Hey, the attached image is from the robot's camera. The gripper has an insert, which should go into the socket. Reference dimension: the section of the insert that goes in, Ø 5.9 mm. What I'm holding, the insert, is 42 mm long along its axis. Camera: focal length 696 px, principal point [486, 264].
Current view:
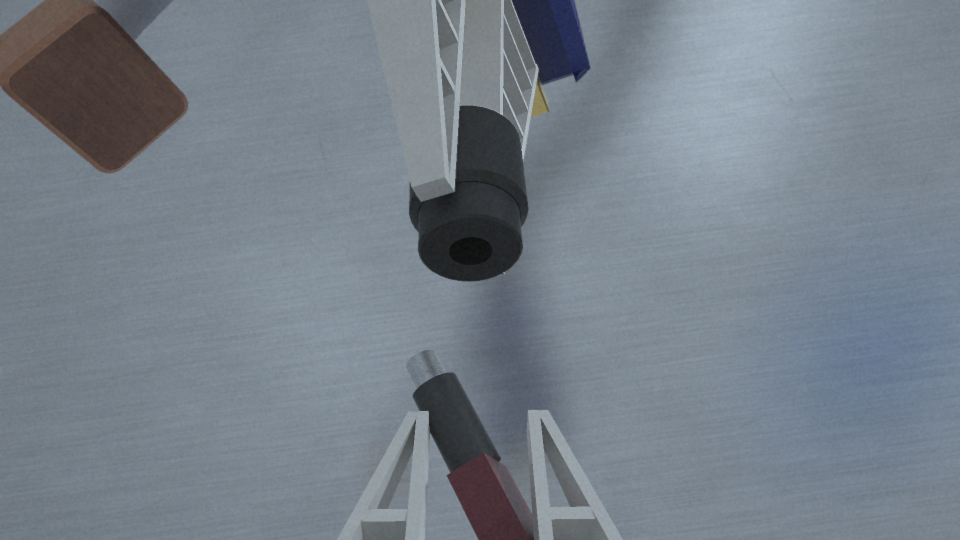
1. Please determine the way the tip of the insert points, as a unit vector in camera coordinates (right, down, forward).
[-0.47, -0.76, 0.45]
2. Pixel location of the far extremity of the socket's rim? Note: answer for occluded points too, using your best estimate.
[470, 265]
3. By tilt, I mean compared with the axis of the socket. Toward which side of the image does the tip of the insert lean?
Left
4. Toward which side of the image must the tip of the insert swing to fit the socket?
Right
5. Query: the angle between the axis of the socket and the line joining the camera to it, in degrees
51
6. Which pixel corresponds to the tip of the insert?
[420, 358]
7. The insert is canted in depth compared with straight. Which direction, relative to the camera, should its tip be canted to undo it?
Away from the camera
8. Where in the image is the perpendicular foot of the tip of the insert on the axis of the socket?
[471, 267]
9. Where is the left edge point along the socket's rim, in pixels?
[448, 251]
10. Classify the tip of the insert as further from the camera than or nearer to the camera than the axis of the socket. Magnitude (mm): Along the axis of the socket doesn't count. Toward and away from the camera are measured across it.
26.1 mm further
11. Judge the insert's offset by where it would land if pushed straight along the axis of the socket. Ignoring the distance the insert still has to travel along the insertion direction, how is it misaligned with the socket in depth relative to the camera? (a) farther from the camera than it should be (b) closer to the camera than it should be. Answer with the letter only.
a
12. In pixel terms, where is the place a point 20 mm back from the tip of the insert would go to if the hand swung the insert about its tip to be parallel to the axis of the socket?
[419, 467]
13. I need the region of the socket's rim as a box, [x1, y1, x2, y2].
[448, 237, 492, 265]
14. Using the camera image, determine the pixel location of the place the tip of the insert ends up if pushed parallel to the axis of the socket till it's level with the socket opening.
[420, 344]
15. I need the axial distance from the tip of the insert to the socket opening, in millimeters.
3.0
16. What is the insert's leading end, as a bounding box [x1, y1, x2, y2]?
[405, 349, 435, 368]
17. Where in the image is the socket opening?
[470, 251]
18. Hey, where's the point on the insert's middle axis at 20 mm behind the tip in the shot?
[472, 458]
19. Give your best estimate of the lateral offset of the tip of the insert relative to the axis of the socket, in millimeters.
27.5
